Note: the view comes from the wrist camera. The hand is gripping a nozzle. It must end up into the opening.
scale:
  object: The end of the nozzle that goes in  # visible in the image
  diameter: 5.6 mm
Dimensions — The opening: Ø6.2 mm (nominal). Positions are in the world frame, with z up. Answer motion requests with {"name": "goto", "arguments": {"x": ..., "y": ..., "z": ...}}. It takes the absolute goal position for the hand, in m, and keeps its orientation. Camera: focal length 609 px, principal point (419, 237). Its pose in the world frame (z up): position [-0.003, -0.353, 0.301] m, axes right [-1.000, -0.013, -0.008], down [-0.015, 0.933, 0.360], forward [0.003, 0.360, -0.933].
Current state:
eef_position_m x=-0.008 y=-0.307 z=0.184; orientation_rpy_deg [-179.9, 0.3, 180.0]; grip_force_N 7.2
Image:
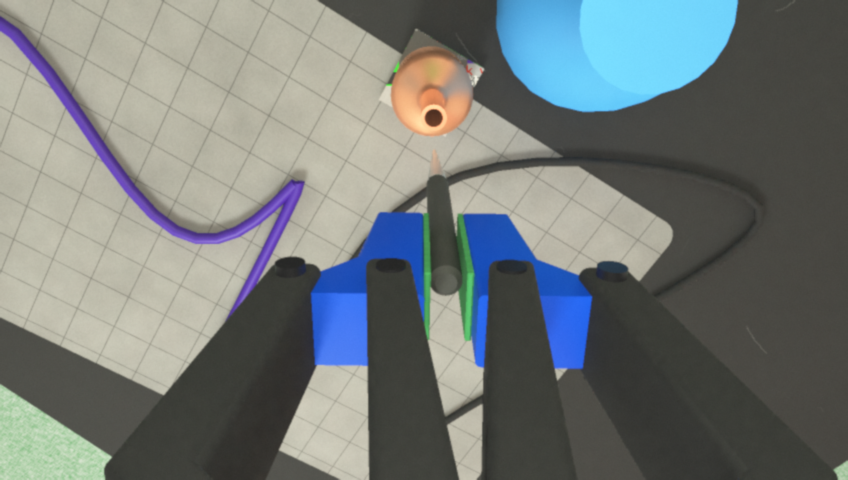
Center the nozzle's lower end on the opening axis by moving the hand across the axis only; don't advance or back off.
{"name": "goto", "arguments": {"x": -0.008, "y": -0.316, "z": 0.184}}
